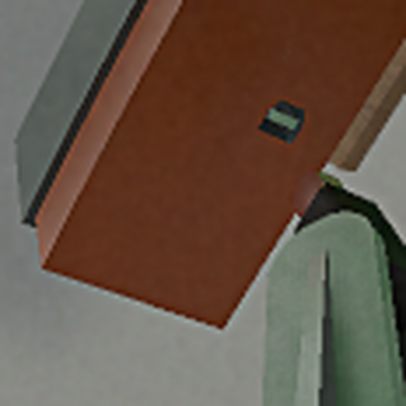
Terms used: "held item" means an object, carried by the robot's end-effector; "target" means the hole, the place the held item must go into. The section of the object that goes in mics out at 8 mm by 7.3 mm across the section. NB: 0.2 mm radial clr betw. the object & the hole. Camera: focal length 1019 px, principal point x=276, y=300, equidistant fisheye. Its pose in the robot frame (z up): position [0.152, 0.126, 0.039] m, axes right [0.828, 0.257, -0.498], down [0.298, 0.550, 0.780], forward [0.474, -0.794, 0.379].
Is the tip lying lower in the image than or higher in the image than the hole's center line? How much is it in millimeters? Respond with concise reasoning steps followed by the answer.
Tip at x=315, y=188, hole at x=284, y=121
Gap along the axis ≈ 26.7 mm
Pushed straight in, it lands at x=277, y=129
Its miss has a component of 7.2 px toward the bottom of the picture
Scale that way ≈ 4.41 px/mm
Offset = 7.2 / 4.41 = 1.6 mm
Answer: 1.6 mm lower
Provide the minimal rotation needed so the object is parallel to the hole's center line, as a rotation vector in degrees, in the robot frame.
[0, 0, 0]
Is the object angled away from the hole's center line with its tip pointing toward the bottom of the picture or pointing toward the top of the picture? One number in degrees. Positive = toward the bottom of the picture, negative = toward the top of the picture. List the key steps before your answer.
Tip at x=315, y=188
10 mm back along its center line: x=332, y=215
If it were straight, that would be at x=332, y=215
The difference has a component of 0.0 px toward the bottom of the picture
At about 4.95 px/mm, that's 0.0 / 4.95 = 0.0 mm
Its rear end leans asin(0.0 / 10) = 0° that way
Answer: 0
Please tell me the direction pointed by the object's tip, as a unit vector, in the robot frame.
[0.00, -1.00, 0.00]
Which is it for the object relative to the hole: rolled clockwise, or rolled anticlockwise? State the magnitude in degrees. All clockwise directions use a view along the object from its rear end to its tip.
0°
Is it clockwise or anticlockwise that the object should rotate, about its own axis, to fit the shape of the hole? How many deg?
0°
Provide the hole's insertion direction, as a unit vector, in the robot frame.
[0.00, -1.00, 0.00]
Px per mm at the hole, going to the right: 4.7
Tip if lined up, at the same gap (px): x=322, y=180
